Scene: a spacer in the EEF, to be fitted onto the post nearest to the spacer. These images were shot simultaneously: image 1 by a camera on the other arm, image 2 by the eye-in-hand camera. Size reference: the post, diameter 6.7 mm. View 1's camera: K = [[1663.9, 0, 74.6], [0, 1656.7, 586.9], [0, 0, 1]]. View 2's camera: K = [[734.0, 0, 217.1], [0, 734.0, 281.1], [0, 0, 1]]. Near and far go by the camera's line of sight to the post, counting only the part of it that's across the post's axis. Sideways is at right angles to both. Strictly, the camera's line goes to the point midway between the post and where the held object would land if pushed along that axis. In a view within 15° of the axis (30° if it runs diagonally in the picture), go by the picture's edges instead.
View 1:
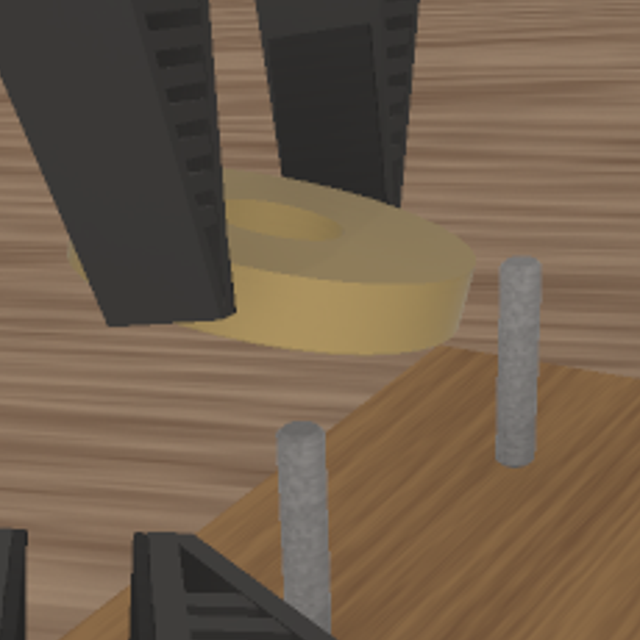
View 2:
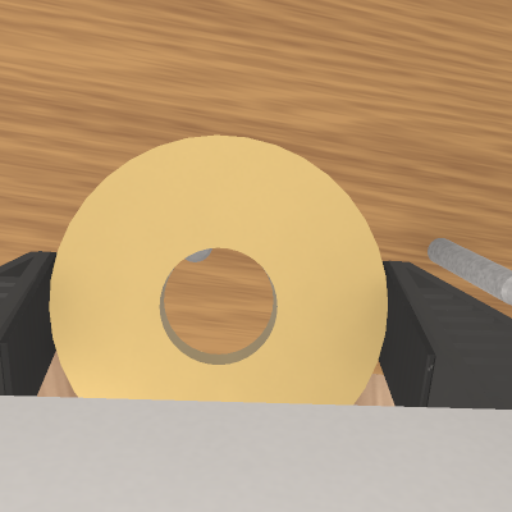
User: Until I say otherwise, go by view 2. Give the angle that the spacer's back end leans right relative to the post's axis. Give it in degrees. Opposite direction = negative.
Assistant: -3

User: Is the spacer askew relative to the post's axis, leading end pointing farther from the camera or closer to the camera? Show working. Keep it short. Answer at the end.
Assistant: If it were straight, the spacer would be seen about 20° from end-on
It's seen about 6° from end-on
Its back end leans 20 - 6 = 14° closer to the camera, so its leading end points farther from the camera
Answer: Farther

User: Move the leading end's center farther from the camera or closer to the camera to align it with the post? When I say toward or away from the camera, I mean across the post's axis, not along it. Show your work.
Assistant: View 2: leading end at (218, 300), post at (196, 246)
View 1: leading end at (261, 285), post at (300, 428)
Let g be the gap along the axis, d the offset away from view 2's camera, and s the offset to the right in view 2
s ≈ -1.5 mm
In view 2 it looks 9.6 mm out along the axis: 0.27 g + 0.96 d + 0.02 s = 9.6
In view 1 it looks 19.3 mm out along the axis: 0.9 g - 0.06 d - 0.43 s = 19.3
Solving: g = 21.0 mm, d = 4.1 mm
Answer: Closer
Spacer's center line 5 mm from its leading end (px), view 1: (269, 248)
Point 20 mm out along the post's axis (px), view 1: (294, 292)
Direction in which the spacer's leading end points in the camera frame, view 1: [-0.15, 0.88, 0.45]
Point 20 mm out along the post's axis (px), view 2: (213, 274)
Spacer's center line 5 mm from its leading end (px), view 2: (218, 303)
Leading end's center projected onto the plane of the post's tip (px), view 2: (200, 267)
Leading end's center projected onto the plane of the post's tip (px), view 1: (269, 427)

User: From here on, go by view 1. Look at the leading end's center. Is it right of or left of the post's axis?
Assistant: Left

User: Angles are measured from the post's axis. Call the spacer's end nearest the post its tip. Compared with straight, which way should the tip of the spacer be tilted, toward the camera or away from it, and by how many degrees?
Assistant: Away from the camera, 5°
